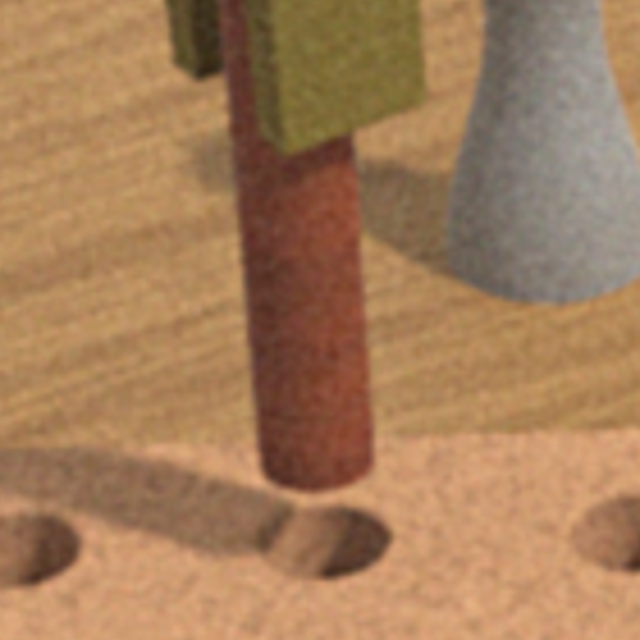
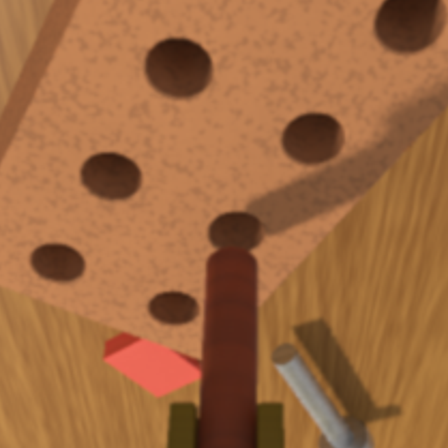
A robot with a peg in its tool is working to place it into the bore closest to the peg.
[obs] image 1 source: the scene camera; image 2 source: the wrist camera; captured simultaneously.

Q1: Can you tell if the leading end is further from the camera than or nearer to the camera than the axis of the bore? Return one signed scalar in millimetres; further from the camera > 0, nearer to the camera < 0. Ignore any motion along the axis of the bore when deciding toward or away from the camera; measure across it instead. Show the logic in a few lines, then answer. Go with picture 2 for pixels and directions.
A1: Picture 2: leading end at (232, 265), bore at (236, 233)
Picture 1: leading end at (317, 459), bore at (323, 539)
Let g be the gap along the axis, d the offset away from picture 2's camera, and s the offset to the right in picture 2
s ≈ -0.7 mm
In picture 2 it looks 5.5 mm out along the axis: 0.7 g + 0.72 d = 5.5
In picture 1 it looks 0.0 mm across the axis (right is positive): 0.91 d - 0.42 s = 0.0
Solving: g = 8.2 mm, d = -0.3 mm
So: -0.3
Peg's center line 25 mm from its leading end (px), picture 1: (295, 182)
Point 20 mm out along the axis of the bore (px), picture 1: (307, 326)
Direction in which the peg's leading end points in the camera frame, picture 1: [0.07, 0.86, 0.51]
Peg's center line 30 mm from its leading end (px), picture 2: (228, 405)
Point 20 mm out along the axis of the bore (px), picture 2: (234, 318)
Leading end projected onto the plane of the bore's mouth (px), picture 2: (233, 232)
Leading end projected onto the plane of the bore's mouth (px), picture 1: (323, 544)
